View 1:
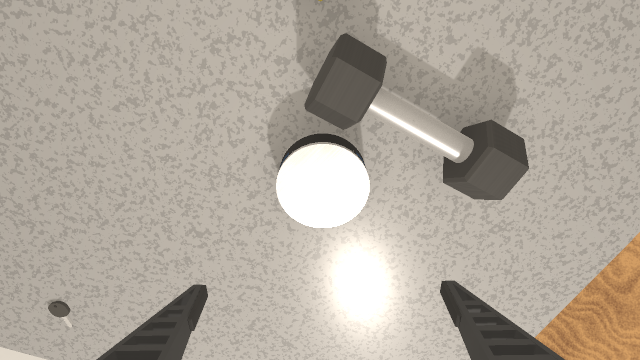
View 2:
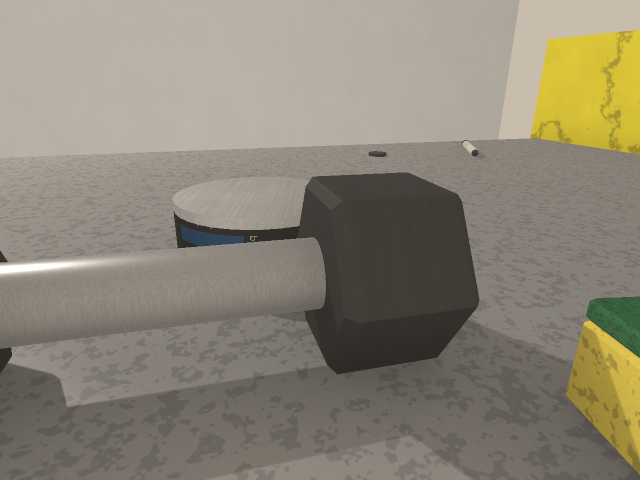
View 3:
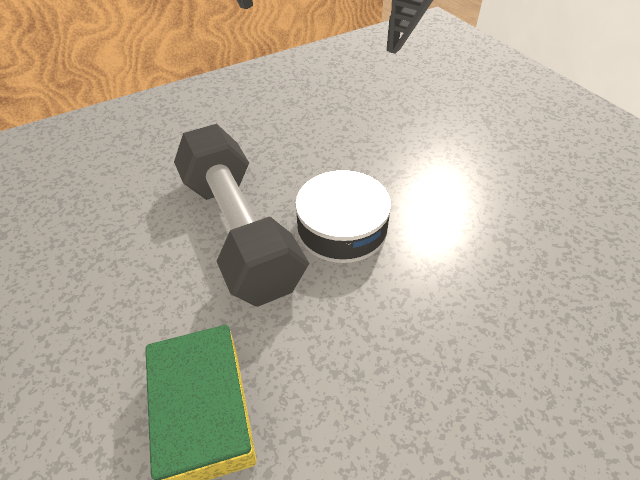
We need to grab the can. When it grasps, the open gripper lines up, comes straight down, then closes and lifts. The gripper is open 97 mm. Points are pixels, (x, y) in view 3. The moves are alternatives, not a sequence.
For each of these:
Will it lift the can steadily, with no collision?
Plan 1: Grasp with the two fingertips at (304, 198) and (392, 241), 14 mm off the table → Yes.
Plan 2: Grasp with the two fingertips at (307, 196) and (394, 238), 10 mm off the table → Yes.
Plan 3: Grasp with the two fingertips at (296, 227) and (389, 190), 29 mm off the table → Yes.
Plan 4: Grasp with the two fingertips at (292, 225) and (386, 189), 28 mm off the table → Yes.
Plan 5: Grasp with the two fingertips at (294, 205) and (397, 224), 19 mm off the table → Yes.
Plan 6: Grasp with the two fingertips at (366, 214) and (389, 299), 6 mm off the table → No.
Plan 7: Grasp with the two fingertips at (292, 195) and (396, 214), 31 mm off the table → Yes.
